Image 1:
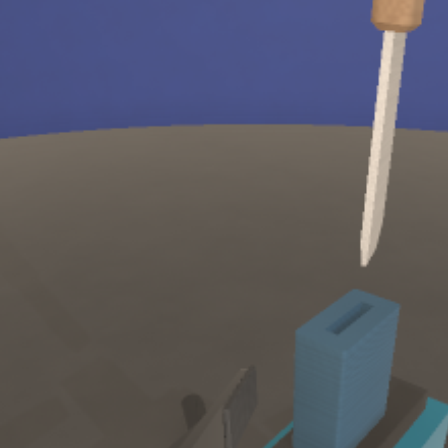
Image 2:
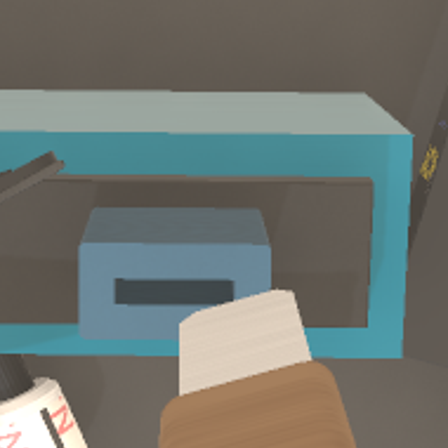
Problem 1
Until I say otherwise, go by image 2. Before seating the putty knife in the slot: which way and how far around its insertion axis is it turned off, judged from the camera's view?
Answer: counterclockwise 17°

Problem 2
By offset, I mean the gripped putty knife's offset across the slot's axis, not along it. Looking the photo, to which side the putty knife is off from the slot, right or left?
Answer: Right

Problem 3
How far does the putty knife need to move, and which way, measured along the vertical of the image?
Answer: 1.0 mm toward the bottom

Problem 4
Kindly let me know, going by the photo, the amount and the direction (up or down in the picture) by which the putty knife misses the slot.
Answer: Up, 1.0 mm

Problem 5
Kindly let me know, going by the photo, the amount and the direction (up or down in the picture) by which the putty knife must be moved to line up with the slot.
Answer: Down, 1.0 mm
